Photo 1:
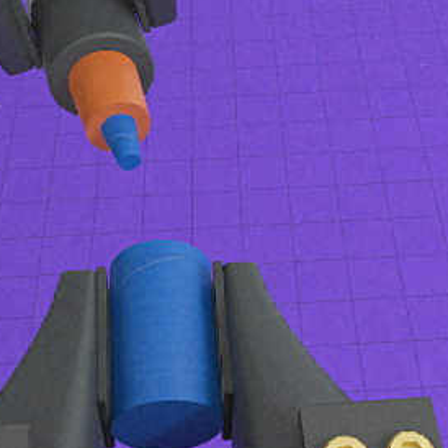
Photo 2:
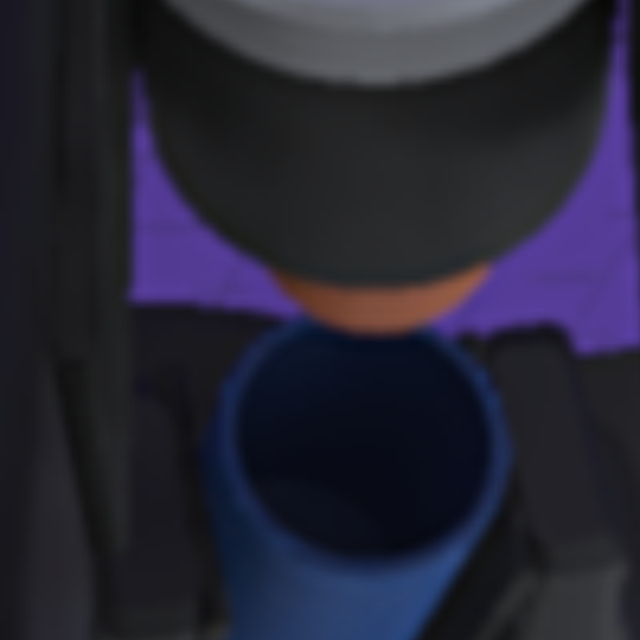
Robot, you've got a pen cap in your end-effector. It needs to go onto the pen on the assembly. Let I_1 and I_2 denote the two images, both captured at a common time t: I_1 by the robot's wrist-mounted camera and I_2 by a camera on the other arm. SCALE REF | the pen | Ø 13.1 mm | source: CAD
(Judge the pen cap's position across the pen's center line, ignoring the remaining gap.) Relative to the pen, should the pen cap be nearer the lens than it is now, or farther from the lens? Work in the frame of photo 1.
Nearer
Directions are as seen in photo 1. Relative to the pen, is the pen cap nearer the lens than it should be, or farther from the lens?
Farther
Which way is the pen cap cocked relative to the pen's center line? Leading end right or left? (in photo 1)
Right
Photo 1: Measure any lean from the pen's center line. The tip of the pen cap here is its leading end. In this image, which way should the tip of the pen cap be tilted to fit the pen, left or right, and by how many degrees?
Left, 12 degrees
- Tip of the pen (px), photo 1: (130, 162)
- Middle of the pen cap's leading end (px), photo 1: (160, 269)
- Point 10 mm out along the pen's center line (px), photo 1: (143, 203)
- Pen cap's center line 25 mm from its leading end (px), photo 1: (166, 407)
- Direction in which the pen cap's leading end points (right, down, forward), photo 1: [-0.10, -0.81, 0.57]
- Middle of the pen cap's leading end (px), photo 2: (365, 436)
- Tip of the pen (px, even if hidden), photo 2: (378, 293)
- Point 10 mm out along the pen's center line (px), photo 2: (378, 372)
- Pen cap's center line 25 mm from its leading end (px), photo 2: (280, 597)
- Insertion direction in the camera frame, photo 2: [0.12, -0.49, -0.86]
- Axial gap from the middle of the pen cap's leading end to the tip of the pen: 23.0 mm
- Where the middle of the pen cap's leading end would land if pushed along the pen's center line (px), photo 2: (363, 263)
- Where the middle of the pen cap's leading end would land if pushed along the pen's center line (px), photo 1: (128, 169)
